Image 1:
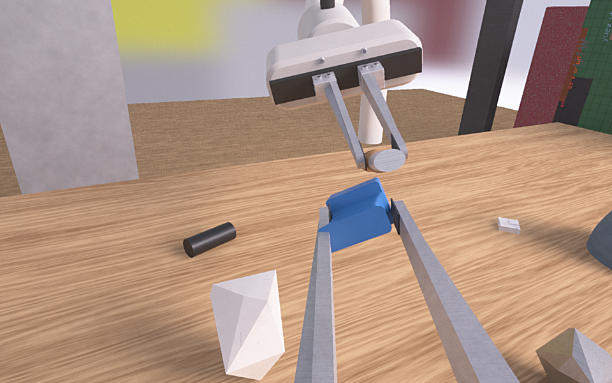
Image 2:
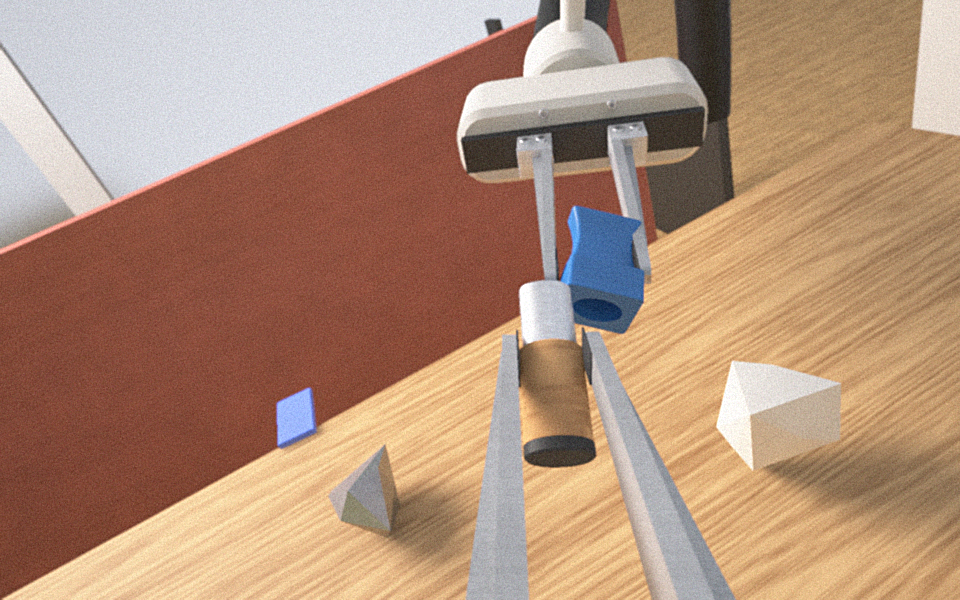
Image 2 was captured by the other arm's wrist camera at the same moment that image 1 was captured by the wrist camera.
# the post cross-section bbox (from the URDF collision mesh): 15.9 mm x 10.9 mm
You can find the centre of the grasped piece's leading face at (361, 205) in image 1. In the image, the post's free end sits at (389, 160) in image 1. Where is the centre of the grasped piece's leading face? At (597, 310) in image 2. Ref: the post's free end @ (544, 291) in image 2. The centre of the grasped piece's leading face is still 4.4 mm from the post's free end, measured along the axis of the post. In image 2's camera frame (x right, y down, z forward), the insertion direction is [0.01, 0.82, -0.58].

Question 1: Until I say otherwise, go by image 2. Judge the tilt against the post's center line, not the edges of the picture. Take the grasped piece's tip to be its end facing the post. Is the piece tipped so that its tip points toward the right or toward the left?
Its tip points toward the left.

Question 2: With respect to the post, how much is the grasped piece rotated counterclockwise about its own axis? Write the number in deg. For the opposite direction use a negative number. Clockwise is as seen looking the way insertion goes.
11

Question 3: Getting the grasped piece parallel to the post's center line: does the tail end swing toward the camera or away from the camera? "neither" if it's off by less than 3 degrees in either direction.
toward

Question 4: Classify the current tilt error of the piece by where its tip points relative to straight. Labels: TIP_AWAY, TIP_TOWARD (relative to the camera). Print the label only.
TIP_TOWARD

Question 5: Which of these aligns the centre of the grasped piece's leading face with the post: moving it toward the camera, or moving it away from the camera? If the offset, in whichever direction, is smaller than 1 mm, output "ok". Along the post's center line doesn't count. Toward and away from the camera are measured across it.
toward

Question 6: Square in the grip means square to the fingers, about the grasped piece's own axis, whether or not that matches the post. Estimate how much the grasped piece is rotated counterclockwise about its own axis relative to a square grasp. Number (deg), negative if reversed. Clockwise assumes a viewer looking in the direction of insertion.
18
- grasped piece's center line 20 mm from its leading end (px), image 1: (358, 215)
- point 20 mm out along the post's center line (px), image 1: (398, 160)
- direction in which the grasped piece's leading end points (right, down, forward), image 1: [0.20, -0.17, 0.96]
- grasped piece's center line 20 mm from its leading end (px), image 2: (600, 266)
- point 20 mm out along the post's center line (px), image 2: (540, 242)
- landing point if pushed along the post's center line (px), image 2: (598, 321)
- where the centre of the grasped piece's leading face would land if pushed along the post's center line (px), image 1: (360, 204)
